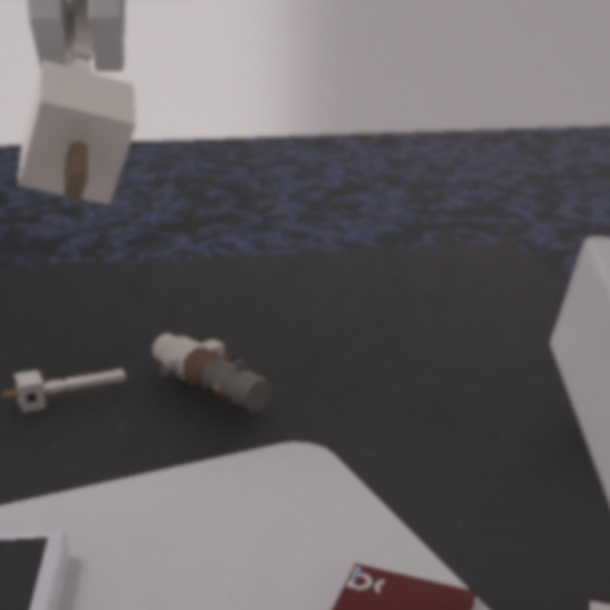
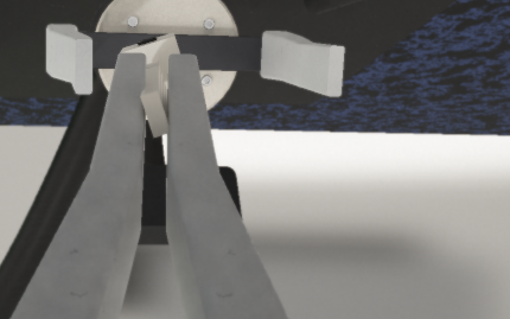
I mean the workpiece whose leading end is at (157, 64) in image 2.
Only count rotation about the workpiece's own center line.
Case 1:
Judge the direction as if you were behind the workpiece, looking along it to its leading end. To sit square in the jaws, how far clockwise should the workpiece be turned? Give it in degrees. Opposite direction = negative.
+19

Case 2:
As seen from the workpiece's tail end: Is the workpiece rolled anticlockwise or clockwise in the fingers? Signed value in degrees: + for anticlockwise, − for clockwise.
+19
